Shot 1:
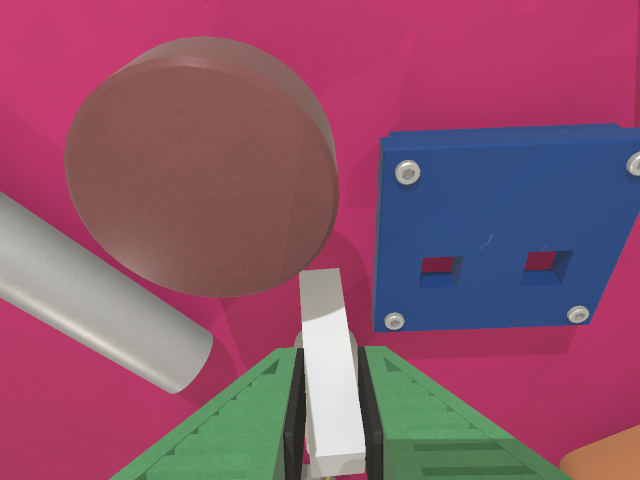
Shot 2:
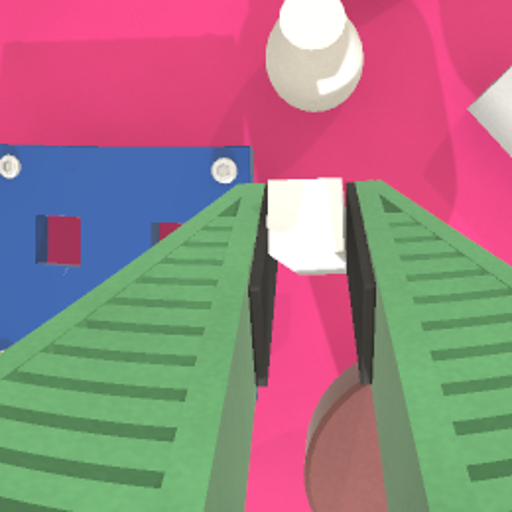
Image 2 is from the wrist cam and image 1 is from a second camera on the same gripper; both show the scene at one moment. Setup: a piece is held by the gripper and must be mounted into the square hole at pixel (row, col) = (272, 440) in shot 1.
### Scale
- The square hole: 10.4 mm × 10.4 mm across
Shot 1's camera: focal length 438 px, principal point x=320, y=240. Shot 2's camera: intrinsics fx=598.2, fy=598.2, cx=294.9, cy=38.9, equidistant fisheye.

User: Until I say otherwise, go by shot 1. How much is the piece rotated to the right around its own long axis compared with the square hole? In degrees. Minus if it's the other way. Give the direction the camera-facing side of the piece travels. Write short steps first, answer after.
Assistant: Across its tip, its midline runs from x=299, y=284 to x=338, y=281
Matched to the square hole, that would run from x=299, y=284 to x=338, y=281
So it's rolled about 0°
So: 0

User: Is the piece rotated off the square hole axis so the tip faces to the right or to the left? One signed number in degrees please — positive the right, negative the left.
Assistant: -1

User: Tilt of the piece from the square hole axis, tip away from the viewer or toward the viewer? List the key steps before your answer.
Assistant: If it were straight, the piece would be seen about 40° from end-on
It's seen about 49° from end-on
Its back end leans 49 - 40 = 9° away from the viewer, so its tip points toward the viewer
So: toward
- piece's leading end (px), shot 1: x=319, y=282
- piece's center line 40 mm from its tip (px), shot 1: x=335, y=440
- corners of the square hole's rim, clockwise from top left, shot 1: x=422, y=257, x=463, y=256, x=457, y=287, x=418, y=288
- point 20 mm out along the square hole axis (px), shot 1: x=462, y=328
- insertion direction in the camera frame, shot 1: [-0.02, -0.57, 0.82]
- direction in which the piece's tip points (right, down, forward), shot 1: [-0.08, -0.68, 0.73]
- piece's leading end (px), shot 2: x=323, y=250
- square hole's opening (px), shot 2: x=174, y=246
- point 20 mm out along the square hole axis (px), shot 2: x=148, y=249
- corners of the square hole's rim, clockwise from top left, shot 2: x=151, y=222, x=197, y=223, x=197, y=270, x=151, y=269
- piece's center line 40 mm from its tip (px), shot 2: x=307, y=220
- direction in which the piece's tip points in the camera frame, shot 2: [0.10, 0.44, 0.89]
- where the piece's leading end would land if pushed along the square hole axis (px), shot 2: x=323, y=249
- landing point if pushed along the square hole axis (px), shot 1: x=319, y=275
